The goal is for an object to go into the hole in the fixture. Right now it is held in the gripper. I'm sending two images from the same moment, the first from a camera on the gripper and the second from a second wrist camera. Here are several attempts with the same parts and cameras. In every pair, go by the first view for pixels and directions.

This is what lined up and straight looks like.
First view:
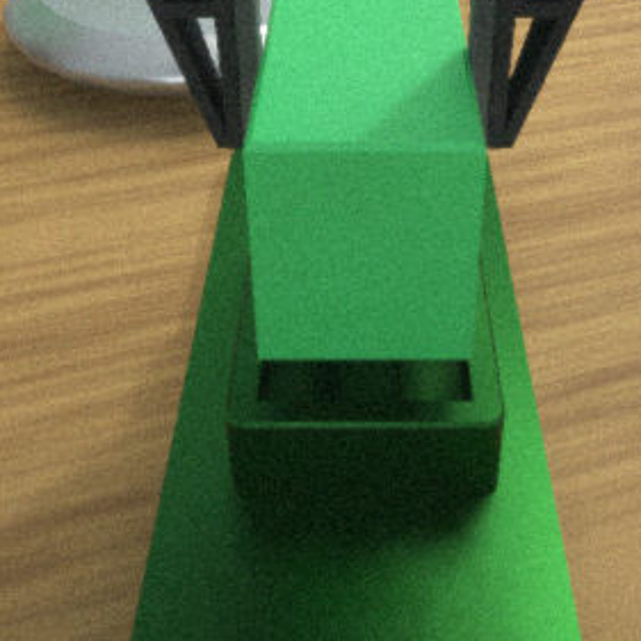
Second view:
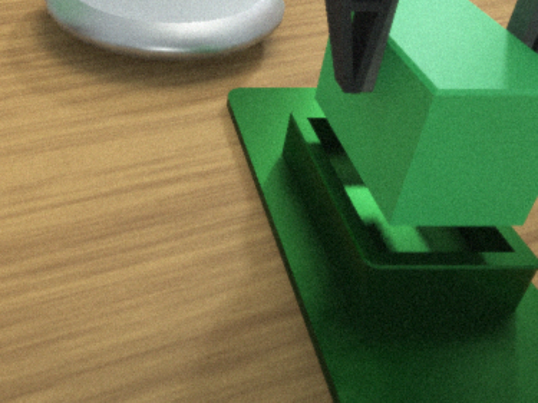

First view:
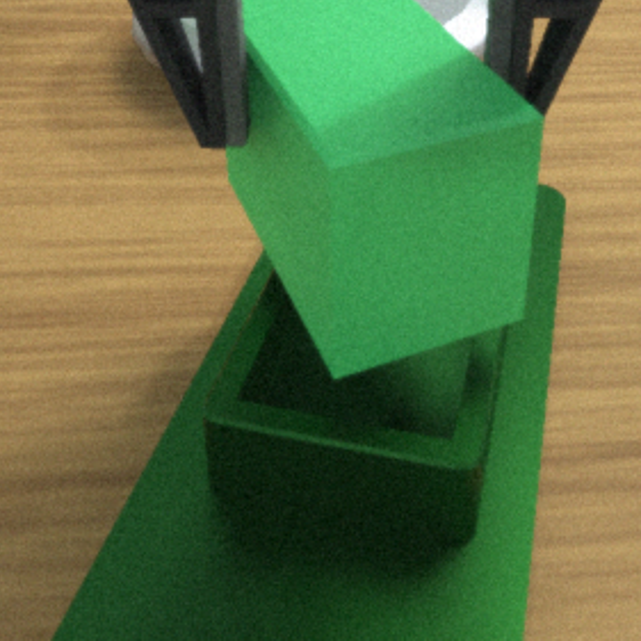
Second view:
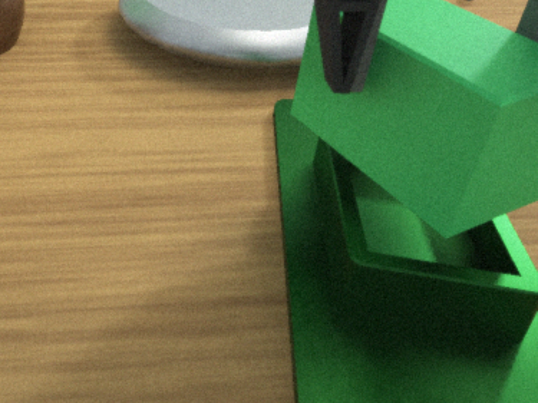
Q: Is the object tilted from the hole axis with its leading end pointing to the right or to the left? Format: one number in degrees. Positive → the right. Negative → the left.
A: 1

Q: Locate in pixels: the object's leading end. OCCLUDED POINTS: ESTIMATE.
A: [361, 247]

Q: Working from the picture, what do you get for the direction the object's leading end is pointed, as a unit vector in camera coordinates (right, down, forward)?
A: [0.00, 0.86, 0.51]

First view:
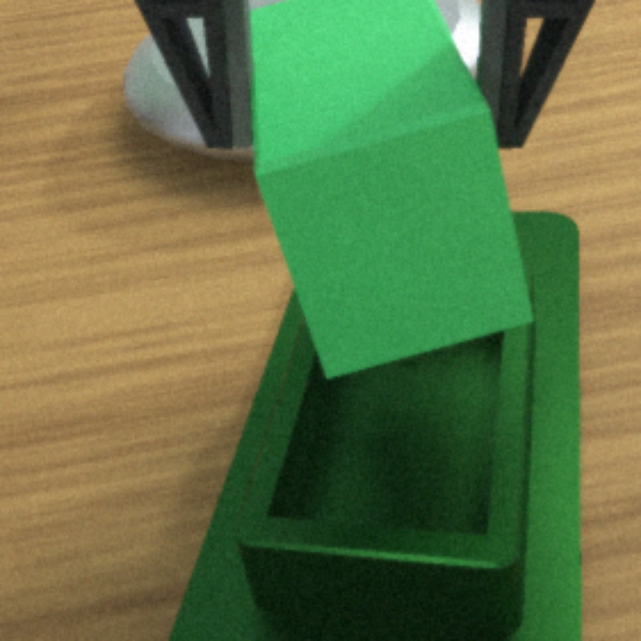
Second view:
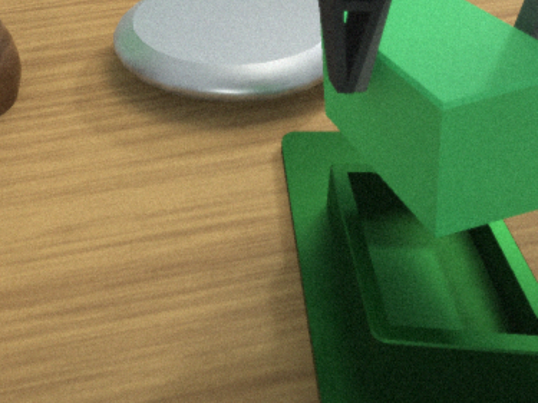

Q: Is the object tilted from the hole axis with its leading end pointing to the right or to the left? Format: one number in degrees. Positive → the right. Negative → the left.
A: 7

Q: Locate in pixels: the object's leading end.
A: [402, 246]

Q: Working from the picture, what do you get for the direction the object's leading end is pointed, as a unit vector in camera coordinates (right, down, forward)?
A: [0.23, 0.85, 0.47]
